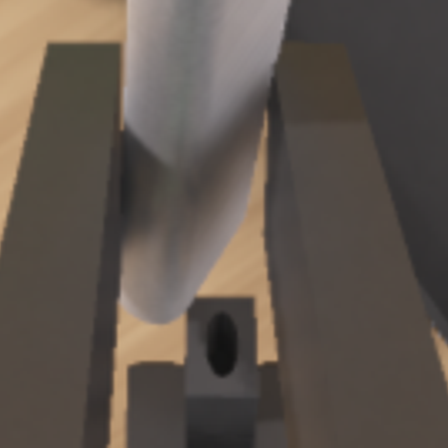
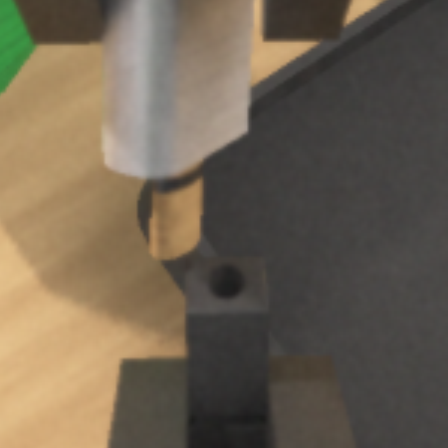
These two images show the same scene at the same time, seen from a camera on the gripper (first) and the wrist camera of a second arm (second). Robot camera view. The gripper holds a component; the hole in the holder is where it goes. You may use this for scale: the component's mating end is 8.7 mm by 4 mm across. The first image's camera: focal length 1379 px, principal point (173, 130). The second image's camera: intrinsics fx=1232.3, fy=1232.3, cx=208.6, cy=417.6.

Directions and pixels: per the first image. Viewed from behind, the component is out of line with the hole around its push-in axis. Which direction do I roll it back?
Counterclockwise

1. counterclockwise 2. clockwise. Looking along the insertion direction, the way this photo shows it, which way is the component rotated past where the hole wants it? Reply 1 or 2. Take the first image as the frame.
2

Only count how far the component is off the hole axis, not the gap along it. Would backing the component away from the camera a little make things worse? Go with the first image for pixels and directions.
Yes

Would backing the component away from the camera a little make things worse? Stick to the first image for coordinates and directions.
Yes

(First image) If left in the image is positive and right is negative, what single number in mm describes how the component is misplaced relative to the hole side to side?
+6 mm

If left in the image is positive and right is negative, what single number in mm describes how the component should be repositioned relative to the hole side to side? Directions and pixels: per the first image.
-6 mm

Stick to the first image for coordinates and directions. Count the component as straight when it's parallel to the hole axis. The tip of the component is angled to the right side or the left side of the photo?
It is angled to the left side.

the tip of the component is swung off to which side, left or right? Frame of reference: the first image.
left

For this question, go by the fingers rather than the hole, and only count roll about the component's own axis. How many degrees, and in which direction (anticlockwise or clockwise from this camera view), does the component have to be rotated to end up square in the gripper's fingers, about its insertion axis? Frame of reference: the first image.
30°, anticlockwise

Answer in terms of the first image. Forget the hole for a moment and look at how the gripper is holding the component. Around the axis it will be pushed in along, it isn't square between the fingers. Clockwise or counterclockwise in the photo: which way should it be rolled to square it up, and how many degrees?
counterclockwise, 30 degrees

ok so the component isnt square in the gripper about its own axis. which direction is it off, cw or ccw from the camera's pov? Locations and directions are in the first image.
cw
